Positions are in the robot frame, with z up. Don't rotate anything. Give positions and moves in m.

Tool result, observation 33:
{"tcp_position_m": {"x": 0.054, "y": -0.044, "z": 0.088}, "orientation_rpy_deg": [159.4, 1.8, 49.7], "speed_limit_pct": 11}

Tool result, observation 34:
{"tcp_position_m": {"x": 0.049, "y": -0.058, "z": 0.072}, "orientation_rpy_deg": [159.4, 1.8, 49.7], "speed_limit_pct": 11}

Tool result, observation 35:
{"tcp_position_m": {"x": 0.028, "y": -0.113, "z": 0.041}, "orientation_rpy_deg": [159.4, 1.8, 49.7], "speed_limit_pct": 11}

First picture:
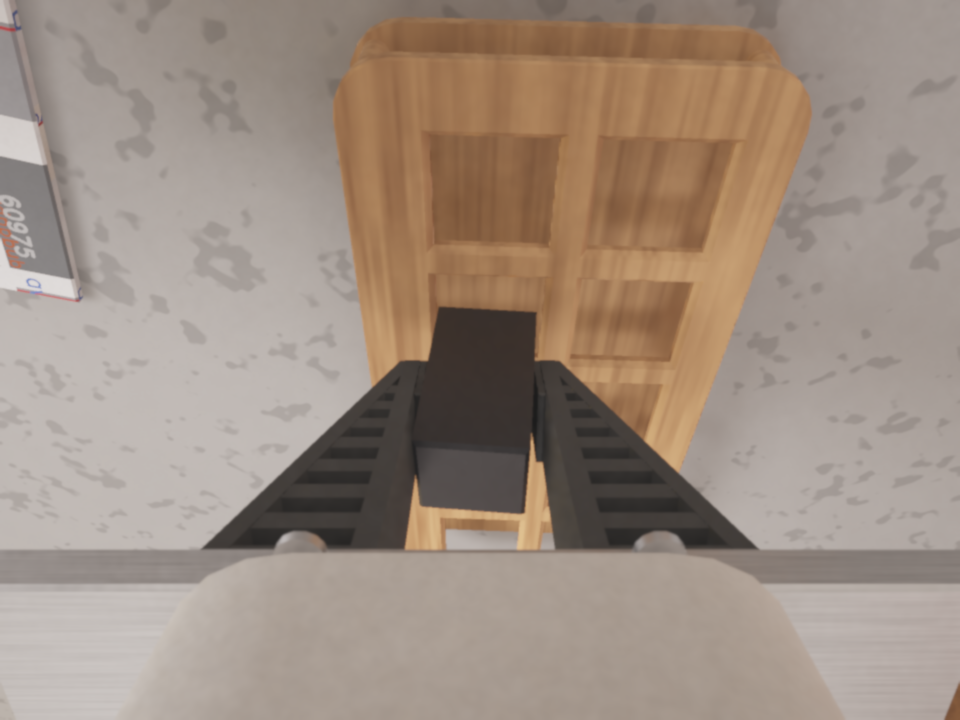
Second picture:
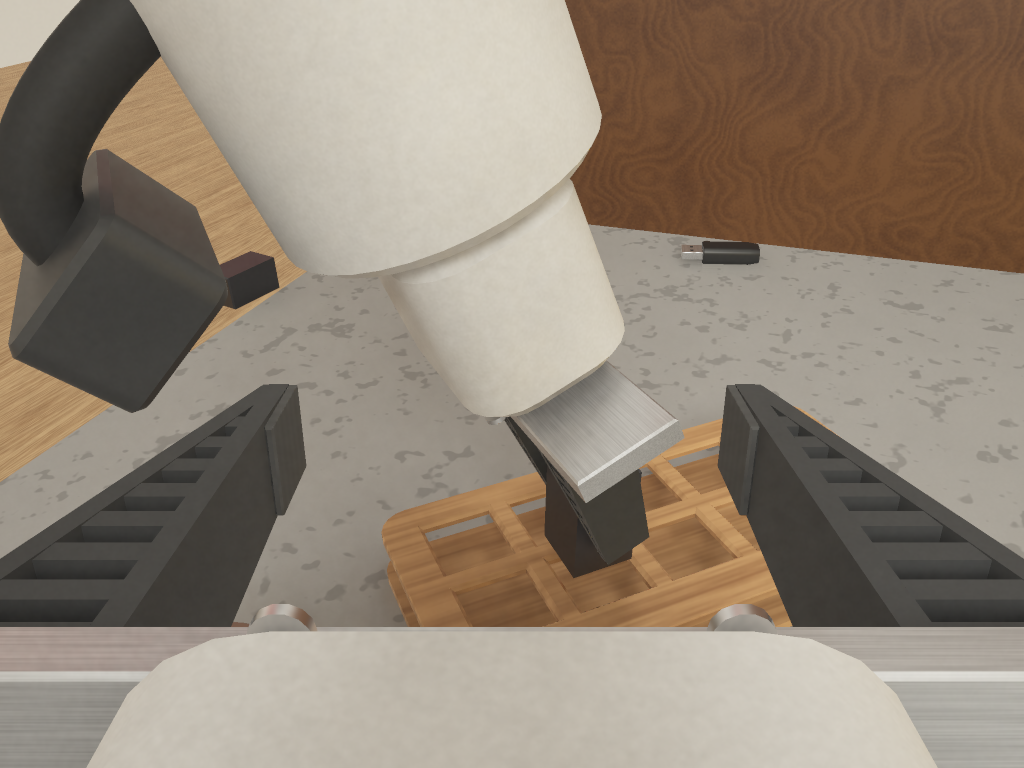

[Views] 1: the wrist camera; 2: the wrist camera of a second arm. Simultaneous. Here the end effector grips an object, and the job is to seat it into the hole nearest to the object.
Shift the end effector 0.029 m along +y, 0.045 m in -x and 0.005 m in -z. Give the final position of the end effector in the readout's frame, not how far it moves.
{"x": -0.017, "y": -0.084, "z": 0.036}
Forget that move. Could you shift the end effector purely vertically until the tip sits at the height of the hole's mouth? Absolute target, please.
{"x": 0.028, "y": -0.113, "z": 0.030}
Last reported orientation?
[159.4, 1.8, 49.7]
